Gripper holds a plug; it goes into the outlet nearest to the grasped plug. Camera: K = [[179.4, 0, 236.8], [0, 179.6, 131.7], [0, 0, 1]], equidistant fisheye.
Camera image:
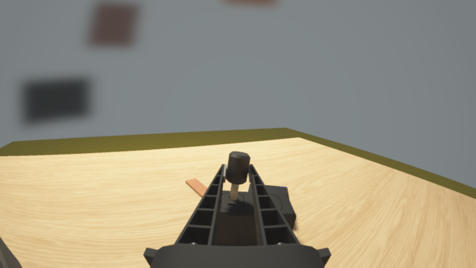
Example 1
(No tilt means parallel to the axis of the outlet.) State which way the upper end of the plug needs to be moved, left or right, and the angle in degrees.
Left, 5 degrees
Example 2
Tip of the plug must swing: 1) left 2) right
2
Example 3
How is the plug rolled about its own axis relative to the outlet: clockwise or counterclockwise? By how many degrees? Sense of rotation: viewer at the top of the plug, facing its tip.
Can't tell exactly from this view: probably between 16° clockwise and 14° counterclockwise. A closer look or another angle would help.
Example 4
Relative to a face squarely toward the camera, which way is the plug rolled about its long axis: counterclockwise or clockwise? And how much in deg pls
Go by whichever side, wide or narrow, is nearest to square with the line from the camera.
Unclear from this view: probably between 6° clockwise and 24° counterclockwise. I'd look again from closer, or from another side.
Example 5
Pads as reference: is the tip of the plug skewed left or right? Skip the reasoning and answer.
left
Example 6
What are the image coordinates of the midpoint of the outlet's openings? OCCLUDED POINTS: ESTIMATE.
x=231, y=200
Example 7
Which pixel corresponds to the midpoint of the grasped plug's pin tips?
x=233, y=197
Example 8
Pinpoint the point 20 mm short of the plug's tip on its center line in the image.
x=236, y=177
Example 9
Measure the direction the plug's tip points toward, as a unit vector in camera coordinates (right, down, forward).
[-0.15, 0.99, 0.05]
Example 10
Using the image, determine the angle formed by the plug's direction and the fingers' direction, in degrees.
104
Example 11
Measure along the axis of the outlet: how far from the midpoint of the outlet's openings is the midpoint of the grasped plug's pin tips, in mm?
4.1 mm
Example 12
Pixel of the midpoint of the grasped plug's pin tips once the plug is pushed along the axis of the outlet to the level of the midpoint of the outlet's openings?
x=232, y=200
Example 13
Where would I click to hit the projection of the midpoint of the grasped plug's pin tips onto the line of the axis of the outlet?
x=232, y=197
